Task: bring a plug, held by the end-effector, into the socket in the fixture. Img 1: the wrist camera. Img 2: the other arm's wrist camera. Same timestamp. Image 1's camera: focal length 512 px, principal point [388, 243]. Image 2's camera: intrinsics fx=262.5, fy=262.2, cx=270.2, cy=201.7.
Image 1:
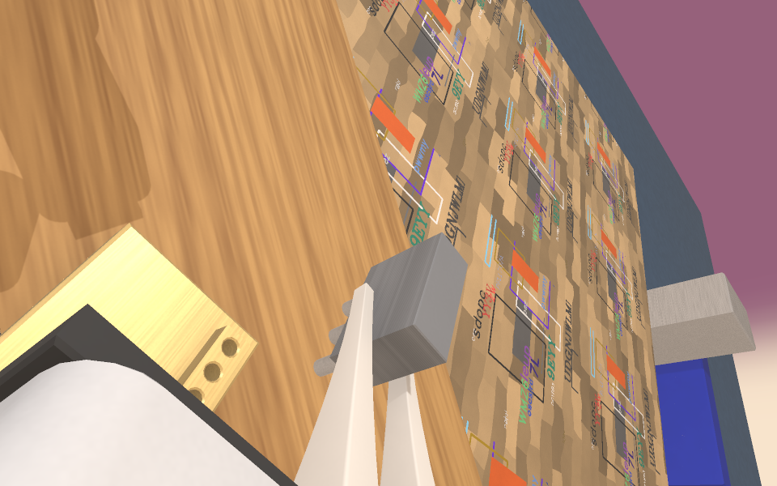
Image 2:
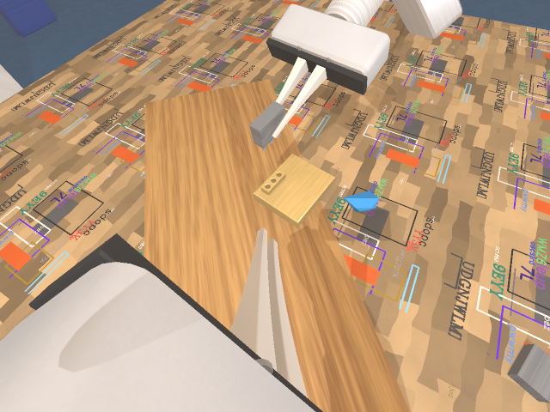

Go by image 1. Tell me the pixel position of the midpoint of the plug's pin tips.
[334, 337]

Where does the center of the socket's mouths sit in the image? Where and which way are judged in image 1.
[213, 371]

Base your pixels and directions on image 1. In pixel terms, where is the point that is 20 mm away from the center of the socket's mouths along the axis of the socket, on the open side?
[242, 363]

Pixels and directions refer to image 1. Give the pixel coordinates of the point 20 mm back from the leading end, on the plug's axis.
[385, 315]

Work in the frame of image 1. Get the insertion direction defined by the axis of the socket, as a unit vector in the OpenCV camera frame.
[-0.73, 0.30, 0.62]

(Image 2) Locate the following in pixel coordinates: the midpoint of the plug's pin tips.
[271, 142]

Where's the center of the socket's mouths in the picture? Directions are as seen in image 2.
[273, 180]

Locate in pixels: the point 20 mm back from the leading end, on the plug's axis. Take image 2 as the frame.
[269, 129]

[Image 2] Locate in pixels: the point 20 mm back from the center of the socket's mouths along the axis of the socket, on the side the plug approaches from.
[272, 170]

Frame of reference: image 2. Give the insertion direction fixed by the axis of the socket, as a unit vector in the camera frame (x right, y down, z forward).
[0.04, 0.52, 0.85]

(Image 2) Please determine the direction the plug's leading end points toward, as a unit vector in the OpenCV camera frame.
[0.11, 0.43, 0.90]

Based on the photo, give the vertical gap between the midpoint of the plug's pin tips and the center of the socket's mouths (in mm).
69.4

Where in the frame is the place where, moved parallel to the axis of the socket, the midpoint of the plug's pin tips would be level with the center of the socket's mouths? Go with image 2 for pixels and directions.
[273, 180]

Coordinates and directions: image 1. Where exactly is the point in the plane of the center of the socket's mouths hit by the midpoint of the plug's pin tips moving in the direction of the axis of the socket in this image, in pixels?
[213, 372]

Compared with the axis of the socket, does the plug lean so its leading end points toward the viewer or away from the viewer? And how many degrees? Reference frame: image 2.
6° away

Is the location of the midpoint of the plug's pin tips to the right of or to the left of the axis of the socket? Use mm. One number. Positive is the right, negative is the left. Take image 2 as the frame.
0.1

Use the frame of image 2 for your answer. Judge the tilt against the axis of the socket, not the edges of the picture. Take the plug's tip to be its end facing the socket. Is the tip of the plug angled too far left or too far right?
Too far right

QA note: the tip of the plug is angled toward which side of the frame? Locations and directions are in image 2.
Right

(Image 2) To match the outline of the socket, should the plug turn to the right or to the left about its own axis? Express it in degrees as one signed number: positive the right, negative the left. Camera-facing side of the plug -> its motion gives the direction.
1
